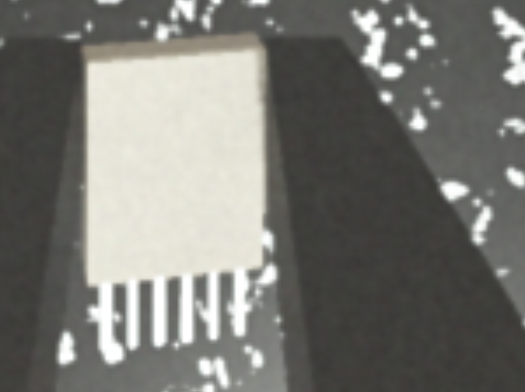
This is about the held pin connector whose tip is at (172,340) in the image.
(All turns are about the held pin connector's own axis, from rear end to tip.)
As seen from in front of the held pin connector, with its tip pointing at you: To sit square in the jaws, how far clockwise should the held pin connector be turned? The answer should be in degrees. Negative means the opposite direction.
-11.2
